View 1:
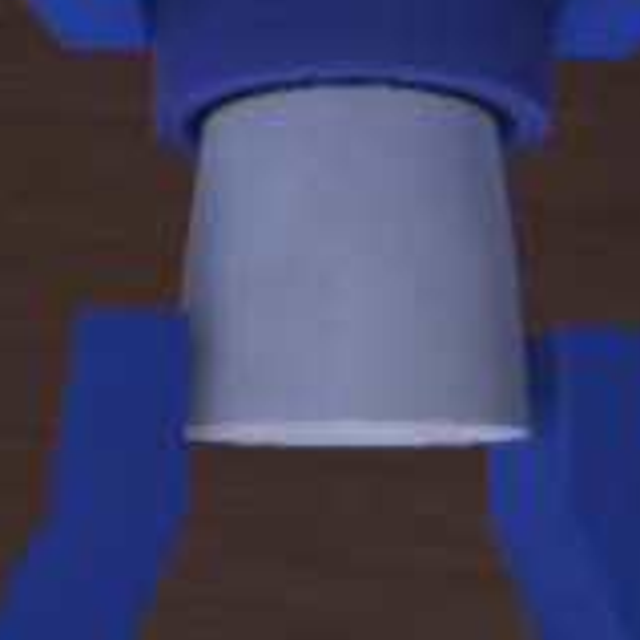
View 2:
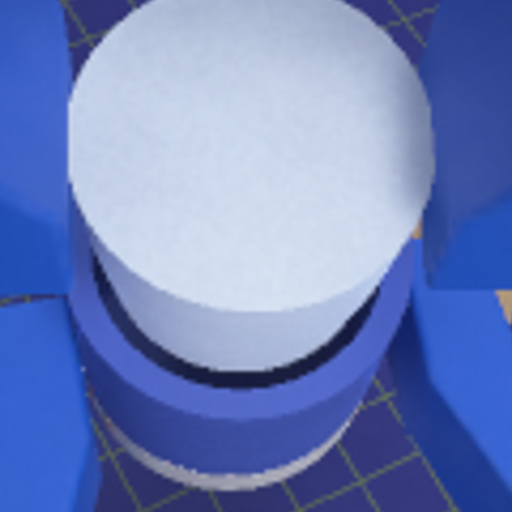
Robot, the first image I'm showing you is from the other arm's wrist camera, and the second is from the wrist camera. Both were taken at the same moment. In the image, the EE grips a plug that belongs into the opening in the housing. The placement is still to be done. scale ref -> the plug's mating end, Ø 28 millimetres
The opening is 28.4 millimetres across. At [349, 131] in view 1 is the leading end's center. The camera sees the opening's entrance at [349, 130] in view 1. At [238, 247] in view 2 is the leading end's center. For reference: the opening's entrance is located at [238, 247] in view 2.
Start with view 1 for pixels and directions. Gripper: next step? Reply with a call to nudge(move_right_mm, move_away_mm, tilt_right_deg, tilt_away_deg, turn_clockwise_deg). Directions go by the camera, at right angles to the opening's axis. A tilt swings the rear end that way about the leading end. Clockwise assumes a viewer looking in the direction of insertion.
nudge(0.0, 0.0, 0, 0, 0)
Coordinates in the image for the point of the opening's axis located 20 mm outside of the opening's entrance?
[350, 364]
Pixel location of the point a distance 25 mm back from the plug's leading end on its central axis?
[350, 426]
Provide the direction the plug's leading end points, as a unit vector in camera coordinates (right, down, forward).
[0.01, -0.99, 0.17]
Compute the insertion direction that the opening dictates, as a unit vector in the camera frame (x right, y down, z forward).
[0.01, -0.99, 0.17]
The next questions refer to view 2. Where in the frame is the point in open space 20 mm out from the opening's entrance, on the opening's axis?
[248, 165]
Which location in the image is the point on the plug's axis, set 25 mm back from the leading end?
[251, 139]
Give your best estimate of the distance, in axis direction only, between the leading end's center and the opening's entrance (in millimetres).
0.2 mm
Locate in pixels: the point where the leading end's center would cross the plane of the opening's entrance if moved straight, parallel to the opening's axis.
[238, 247]
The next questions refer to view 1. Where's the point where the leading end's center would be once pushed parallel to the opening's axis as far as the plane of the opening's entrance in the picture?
[349, 130]
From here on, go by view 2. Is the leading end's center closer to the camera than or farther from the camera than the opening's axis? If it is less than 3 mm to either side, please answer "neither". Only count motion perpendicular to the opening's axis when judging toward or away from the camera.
neither
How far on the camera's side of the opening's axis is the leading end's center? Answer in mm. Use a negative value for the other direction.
0.0
